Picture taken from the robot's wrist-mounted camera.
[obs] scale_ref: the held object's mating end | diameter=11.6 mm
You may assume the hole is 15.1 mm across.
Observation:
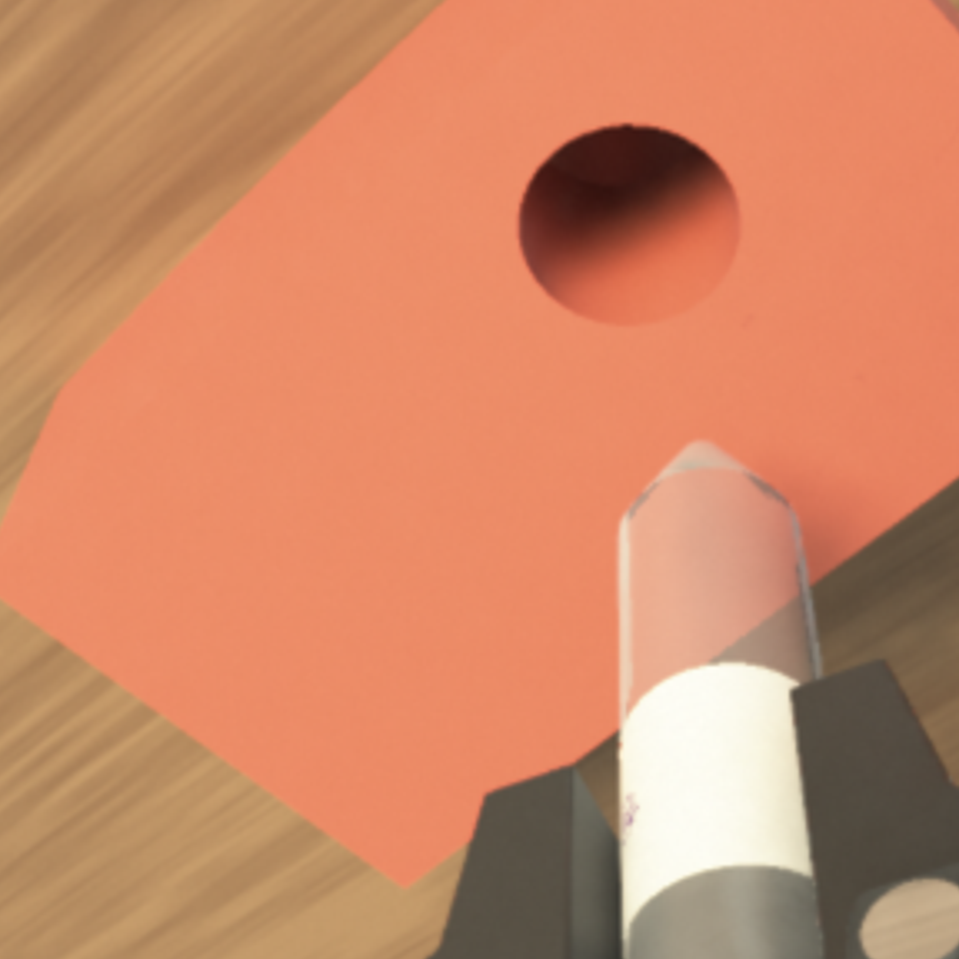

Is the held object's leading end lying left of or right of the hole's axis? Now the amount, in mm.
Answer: Right, 2.7 mm

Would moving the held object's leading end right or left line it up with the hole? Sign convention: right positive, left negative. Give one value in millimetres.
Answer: -2.7

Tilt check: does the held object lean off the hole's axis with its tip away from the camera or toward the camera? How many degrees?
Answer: Toward, 1°

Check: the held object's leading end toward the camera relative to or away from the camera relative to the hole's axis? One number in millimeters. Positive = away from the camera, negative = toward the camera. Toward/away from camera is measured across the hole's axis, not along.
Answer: 13.5

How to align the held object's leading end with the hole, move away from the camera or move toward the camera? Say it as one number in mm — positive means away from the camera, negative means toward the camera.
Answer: -13.5

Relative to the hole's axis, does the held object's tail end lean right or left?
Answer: Left
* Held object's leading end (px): [701, 459]
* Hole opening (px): [629, 227]
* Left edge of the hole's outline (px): [518, 242]
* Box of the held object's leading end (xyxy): [680, 440, 723, 477]
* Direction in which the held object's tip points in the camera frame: [0.03, -0.71, 0.71]
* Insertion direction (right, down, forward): [0.01, -0.69, 0.73]
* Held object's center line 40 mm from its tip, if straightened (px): [757, 859]
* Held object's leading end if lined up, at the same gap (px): [636, 283]
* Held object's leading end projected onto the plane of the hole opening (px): [691, 393]
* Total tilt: 2°
